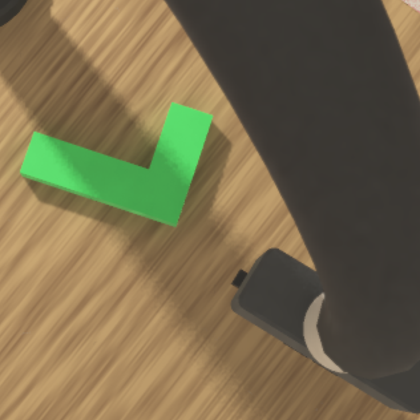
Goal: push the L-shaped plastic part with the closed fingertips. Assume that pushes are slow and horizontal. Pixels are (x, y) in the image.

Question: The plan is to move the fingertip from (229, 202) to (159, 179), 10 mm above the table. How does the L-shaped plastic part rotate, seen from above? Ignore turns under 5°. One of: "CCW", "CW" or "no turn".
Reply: no turn

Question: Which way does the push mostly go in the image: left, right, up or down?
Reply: left
